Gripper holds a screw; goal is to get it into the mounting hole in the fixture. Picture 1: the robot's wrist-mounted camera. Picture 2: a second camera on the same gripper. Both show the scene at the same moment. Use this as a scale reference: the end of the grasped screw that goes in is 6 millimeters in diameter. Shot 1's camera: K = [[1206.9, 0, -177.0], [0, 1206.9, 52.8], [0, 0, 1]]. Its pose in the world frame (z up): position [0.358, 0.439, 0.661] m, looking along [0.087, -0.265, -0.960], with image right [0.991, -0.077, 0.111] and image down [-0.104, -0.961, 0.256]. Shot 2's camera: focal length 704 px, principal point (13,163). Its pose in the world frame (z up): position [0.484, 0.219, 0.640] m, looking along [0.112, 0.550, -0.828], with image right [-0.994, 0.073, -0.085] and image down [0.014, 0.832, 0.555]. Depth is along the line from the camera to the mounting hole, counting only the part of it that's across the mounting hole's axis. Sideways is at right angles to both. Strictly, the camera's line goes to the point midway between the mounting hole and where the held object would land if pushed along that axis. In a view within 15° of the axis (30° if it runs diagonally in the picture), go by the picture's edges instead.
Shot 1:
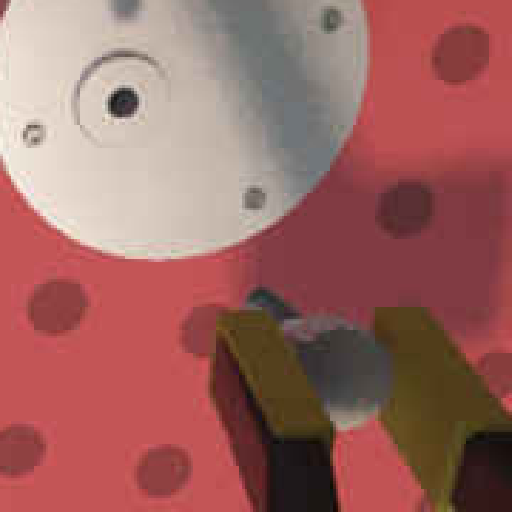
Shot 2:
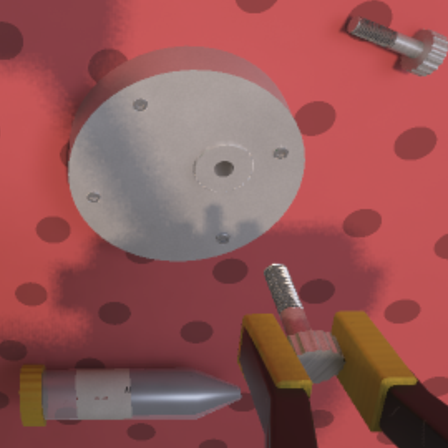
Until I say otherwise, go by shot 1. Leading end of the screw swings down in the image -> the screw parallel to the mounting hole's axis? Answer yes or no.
No
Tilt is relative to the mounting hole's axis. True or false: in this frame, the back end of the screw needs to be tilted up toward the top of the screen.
False
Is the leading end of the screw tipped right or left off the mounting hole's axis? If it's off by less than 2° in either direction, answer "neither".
Right
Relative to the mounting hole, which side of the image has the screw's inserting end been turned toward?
Right
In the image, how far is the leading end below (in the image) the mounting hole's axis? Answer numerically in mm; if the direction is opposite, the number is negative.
13
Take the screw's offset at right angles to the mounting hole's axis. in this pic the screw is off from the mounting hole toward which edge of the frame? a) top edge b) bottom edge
b
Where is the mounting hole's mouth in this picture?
(123,102)
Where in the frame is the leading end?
(261,304)
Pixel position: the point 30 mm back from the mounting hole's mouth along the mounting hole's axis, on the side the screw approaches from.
(181,152)
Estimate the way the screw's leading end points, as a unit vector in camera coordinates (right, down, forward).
[0.00, -0.13, 0.99]
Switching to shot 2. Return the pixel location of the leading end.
(274,270)
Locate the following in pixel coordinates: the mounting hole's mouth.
(223,169)
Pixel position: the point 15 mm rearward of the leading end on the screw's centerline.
(293,318)
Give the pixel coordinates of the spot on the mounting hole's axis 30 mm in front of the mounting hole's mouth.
(239,223)
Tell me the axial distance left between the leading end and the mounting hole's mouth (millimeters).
65
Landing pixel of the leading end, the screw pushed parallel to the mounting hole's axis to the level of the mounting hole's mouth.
(231,138)
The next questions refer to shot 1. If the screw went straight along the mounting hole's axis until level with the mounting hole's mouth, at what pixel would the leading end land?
(117,161)
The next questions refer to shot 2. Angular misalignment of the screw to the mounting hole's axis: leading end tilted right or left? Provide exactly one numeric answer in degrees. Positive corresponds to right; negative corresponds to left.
-3
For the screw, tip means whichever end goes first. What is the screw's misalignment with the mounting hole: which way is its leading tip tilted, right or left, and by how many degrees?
Left, 3 degrees
